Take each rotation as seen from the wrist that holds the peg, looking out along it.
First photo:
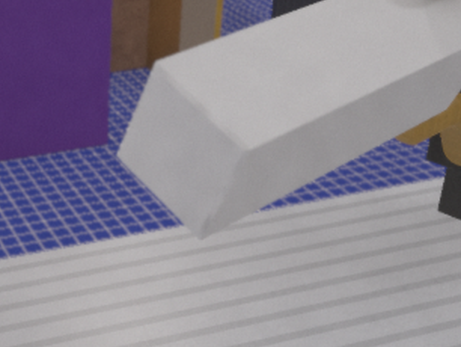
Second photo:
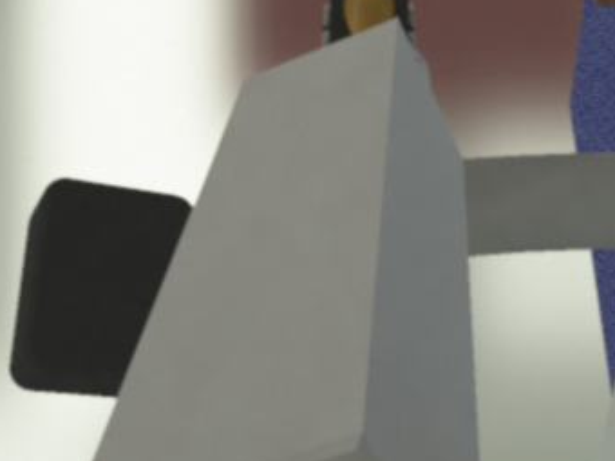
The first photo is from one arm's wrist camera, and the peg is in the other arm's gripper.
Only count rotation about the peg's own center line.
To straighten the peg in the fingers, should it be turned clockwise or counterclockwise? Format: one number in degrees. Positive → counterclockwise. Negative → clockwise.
-23

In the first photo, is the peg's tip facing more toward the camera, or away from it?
toward
